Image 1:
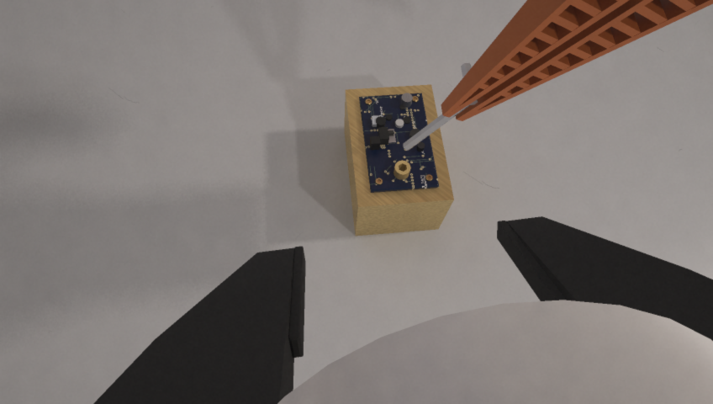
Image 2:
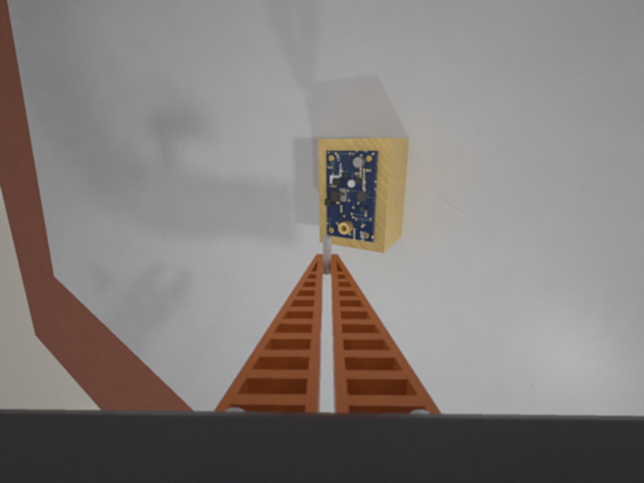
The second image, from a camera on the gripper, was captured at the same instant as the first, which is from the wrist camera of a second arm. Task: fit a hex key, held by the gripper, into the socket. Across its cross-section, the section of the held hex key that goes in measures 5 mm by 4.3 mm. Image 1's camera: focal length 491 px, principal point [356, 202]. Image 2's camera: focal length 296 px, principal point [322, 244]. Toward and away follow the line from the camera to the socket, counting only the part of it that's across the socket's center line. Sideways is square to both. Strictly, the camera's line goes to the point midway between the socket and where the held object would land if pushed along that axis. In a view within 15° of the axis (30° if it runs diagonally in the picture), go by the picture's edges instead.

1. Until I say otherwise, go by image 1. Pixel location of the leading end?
[406, 146]
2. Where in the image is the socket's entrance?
[402, 167]
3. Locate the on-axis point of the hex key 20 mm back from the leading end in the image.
[429, 129]
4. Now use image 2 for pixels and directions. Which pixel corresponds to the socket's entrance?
[343, 228]
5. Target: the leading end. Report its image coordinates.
[327, 237]
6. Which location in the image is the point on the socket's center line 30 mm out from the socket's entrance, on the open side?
[324, 239]
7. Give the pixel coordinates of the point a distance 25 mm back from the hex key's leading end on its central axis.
[327, 250]
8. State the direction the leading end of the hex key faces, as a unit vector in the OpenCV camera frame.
[0.02, -0.36, 0.93]
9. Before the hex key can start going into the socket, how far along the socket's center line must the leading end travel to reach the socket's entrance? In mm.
24.7 mm
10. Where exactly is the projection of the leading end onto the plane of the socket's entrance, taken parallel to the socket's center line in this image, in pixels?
[342, 228]
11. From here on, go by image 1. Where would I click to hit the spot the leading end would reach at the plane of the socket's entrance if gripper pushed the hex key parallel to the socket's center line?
[400, 168]
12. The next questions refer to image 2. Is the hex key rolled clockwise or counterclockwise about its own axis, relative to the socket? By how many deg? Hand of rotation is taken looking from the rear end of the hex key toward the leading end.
Unclear from this view: somewhere between 24° clockwise and 6° counterclockwise. I'd look again from closer, or from another side.
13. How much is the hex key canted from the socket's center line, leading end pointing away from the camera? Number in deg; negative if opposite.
23
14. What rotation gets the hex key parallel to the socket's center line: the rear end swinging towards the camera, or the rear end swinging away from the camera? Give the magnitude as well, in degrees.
23° away
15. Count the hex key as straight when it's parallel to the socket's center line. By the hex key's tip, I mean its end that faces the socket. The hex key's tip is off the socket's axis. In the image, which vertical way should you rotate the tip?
Down
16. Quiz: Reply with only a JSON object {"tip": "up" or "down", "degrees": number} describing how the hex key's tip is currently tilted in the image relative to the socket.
{"tip": "up", "degrees": 17}
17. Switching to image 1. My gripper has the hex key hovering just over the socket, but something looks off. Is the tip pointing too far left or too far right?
Too far left.
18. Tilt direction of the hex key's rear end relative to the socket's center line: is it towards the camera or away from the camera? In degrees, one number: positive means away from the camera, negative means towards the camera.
8
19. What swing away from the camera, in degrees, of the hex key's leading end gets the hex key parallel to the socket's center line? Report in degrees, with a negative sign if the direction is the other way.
8
